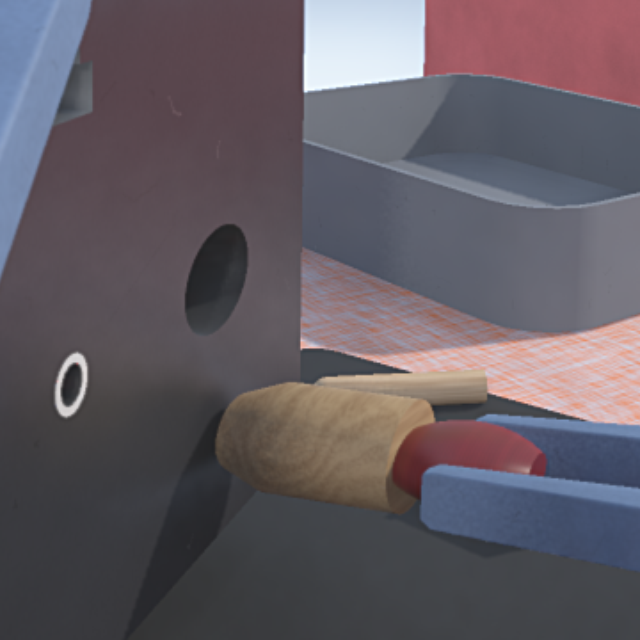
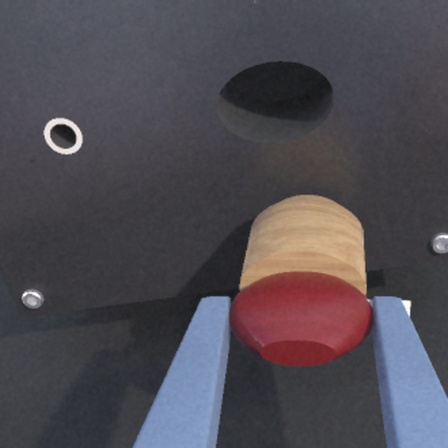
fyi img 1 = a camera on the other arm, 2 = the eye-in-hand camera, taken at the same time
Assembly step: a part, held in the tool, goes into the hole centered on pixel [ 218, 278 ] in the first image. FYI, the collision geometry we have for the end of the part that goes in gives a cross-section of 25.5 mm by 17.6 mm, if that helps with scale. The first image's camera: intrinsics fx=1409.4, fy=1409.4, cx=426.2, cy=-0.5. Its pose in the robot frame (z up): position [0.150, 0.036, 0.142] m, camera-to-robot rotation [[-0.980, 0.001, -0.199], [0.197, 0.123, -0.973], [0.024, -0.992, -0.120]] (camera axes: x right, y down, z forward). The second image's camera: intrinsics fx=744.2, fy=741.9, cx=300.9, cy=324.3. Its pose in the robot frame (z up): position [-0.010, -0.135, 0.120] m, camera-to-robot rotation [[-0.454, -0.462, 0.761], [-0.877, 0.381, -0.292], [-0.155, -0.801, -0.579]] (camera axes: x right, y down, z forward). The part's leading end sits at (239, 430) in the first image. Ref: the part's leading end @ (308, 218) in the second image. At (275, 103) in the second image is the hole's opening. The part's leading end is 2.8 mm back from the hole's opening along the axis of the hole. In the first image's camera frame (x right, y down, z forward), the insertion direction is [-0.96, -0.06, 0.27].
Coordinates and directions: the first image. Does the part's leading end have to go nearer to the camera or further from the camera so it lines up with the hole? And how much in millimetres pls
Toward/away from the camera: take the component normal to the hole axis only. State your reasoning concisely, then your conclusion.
The first image: tip at (239, 430), hole at (218, 278)
The second image: tip at (308, 218), hole at (275, 103)
Let g be the gap along the axis, d the offset away from the first image's camera, and s the offset downward in the first image
s ≈ 24.2 mm
In the first image it looks 7.2 mm out along the axis: 0.92 g + 0.39 d - 0.02 s = 7.2
In the second image it looks 9.7 mm across the axis (right is positive): 0.99 d - 0.15 s = 9.7
Solving: g = 2.6 mm, d = 13.5 mm
Final answer: 13.5 mm nearer
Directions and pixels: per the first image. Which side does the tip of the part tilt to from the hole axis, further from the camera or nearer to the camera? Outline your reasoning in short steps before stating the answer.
Tip at (239, 430)
50 mm back along its center line: (522, 472)
If it were straight, that would be at (524, 472)
The difference has a component of 2.6 px nearer to the camera
At about 1.12 px/mm, that's 2.6 / 1.12 = 2.3 mm
Its rear end leans asin(2.3 / 50) = 3° that way, so its tip points further from the camera
Final answer: Further
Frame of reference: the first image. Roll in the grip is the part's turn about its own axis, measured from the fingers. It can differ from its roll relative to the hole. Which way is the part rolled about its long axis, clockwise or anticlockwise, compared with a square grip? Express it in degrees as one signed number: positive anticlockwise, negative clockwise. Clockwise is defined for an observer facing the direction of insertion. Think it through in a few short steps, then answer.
Across its tip, its midline runs from (237, 466) to (241, 394)
Square in the fingers, that would run from (237, 466) to (241, 394)
So it's rolled about 0°
Final answer: 0
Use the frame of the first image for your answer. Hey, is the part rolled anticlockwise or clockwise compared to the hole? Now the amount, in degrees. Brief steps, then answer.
Across its tip, its midline runs from (237, 466) to (241, 394)
Matched to the hole, that would run from (239, 464) to (238, 396)
So it's rolled about 9° clockwise
Final answer: 9° clockwise
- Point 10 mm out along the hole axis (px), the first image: (273, 285)
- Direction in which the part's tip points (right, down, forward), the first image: [-0.95, -0.04, 0.31]
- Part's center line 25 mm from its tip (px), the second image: (304, 273)
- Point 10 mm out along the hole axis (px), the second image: (274, 119)
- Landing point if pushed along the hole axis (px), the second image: (307, 213)
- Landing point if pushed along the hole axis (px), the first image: (224, 428)
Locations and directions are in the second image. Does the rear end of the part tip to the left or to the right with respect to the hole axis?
Left
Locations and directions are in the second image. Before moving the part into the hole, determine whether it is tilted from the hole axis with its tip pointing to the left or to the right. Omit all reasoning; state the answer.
Right
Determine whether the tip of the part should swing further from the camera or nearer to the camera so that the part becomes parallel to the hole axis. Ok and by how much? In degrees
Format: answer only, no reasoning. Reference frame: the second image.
1° nearer
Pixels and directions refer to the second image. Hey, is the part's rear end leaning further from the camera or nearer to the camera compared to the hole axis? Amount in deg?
1° nearer
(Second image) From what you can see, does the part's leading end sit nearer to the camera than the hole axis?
No
